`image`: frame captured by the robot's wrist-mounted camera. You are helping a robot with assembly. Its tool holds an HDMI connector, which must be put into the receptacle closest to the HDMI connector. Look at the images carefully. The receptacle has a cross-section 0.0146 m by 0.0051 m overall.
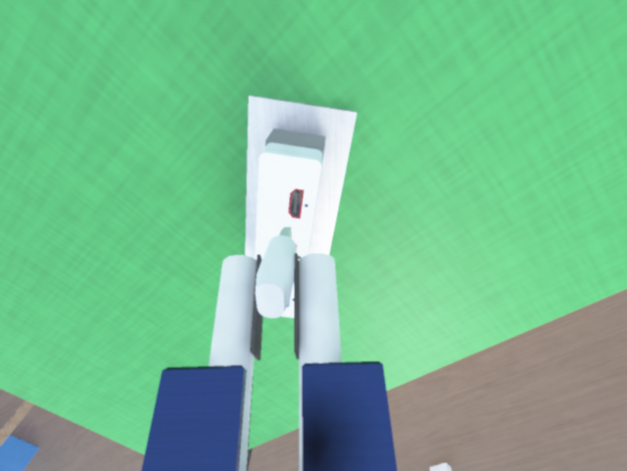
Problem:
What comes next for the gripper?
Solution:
Turn the HDMI connector 8.4° clockwise, as seen from its rear end. Then push it straight in.

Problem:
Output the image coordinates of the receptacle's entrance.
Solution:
(295, 203)

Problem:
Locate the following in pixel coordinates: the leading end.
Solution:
(286, 241)

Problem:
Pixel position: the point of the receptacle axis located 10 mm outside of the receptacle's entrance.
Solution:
(293, 213)

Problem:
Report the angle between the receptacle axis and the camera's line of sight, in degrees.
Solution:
27.2

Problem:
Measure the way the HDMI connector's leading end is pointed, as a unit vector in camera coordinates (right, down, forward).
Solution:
[0.07, -0.50, 0.86]

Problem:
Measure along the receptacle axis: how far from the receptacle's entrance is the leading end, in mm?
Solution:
33.5 mm

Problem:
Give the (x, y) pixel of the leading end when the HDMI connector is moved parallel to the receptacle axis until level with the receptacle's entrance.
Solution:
(295, 204)

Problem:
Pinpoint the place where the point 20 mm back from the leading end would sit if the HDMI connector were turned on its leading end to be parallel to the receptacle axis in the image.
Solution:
(279, 273)

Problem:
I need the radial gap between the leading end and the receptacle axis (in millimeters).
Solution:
0.1
